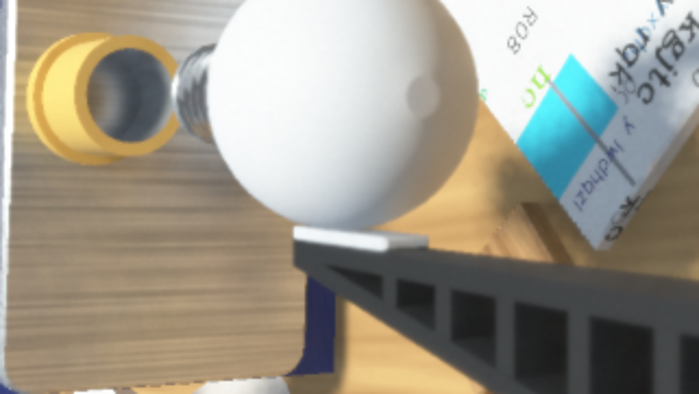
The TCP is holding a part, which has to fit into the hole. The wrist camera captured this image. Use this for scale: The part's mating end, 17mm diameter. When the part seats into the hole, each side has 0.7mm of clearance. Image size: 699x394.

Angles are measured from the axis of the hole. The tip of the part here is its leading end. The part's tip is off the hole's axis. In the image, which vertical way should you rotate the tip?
Down
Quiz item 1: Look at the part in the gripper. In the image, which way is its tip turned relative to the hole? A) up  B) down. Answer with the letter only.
A
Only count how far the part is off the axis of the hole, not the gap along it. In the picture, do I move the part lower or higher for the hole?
Move it higher in the picture.
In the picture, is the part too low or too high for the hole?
It's too low in the picture.
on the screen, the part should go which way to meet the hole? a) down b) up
b
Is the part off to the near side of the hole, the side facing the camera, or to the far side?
near
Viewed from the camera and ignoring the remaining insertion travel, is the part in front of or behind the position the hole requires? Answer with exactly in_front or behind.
in_front
